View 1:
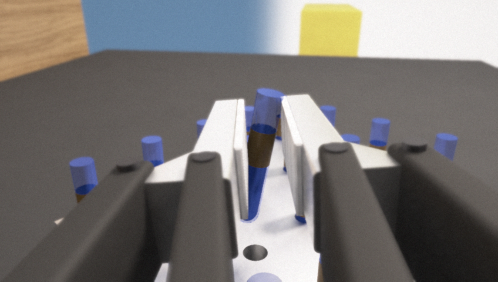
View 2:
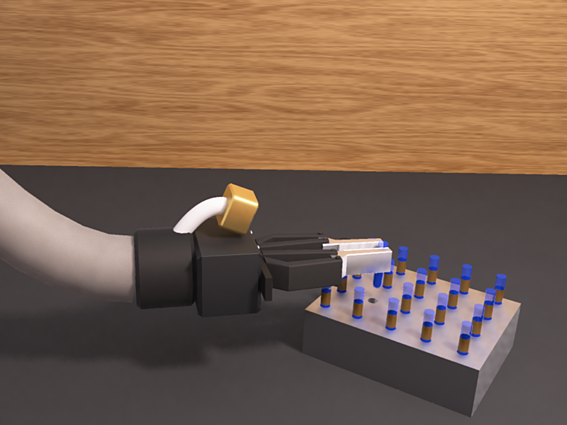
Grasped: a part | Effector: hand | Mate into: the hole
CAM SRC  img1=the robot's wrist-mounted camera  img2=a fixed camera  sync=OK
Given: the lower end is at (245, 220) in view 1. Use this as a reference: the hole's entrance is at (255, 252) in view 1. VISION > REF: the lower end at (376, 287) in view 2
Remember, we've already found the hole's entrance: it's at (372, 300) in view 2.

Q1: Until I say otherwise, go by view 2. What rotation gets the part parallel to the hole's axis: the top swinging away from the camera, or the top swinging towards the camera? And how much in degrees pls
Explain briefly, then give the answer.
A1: Lower end at (376, 287)
30 mm back along its center line: (380, 261)
If it were straight, that would be at (379, 258)
The difference has a component of 2.5 px towards the camera
At about 0.52 px/mm, that's 2.5 / 0.52 = 4.8 mm
Its top leans asin(4.8 / 30) = 9° that way, so its lower end points away from the camera
Answer: 9 degrees away

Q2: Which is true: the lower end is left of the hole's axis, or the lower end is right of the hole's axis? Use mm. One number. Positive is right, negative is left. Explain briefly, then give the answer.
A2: Lower end at (376, 287), hole at (372, 300)
Gap along the axis ≈ 11.2 mm
Pushed straight in, it lands at (375, 298)
Its miss has a component of 2.5 px right
Scale that way ≈ 1.11 px/mm
Offset = 2.5 / 1.11 = 2.3 mm
Answer: 2.3

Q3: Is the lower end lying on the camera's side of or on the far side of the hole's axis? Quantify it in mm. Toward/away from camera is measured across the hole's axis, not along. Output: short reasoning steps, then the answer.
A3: View 2: lower end at (376, 287), hole at (372, 300)
View 1: lower end at (245, 220), hole at (255, 252)
Let g be the gap along the axis, d the offset away from view 2's camera, and s the offset to the right in view 2
s ≈ 2.3 mm
In view 2 it looks 12.1 mm out along the axis: 0.86 g + 0.5 d = 12.1
In view 1 it looks -3.7 mm across the axis (right is positive): -0.94 d + 0.34 s = -3.7
Solving: g = 11.3 mm, d = 4.8 mm
Answer: 4.8 mm to the far side

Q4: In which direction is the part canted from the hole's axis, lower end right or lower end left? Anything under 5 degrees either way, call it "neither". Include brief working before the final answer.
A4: Lower end at (376, 287)
30 mm back along its center line: (380, 261)
If it were straight, that would be at (379, 258)
The difference has a component of 1.3 px right
At about 1.14 px/mm, that's 1.3 / 1.14 = 1.1 mm
Its top leans asin(1.1 / 30) = 2° that way, so its lower end points left
Answer: neither
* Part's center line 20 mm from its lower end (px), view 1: (254, 173)
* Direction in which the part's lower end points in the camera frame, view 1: [-0.17, 0.90, 0.40]
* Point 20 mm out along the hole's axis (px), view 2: (374, 281)
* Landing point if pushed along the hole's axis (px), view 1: (245, 245)

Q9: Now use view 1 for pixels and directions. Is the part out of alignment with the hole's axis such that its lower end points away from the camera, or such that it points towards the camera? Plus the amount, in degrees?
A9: 1 degree away
